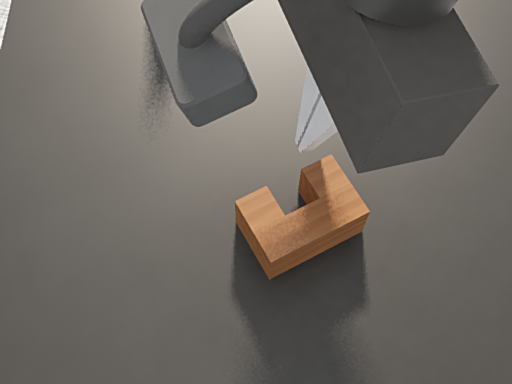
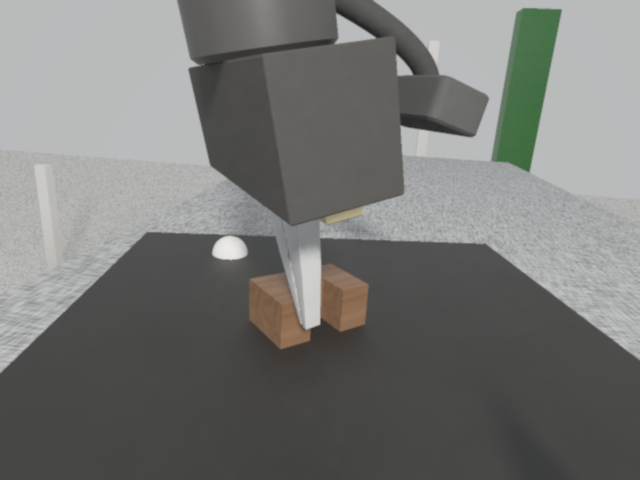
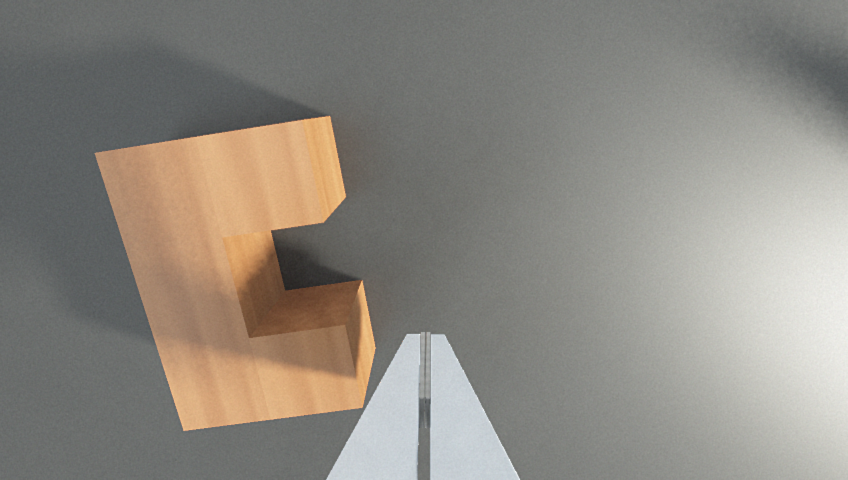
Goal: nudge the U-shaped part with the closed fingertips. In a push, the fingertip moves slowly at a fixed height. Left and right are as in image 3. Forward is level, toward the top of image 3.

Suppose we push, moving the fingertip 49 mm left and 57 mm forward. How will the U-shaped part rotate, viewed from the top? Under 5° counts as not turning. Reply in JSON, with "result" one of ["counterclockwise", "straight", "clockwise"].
{"result": "counterclockwise"}

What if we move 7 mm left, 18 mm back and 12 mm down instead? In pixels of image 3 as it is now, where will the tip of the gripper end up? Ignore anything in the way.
(402, 380)

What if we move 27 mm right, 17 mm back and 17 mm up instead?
(540, 447)
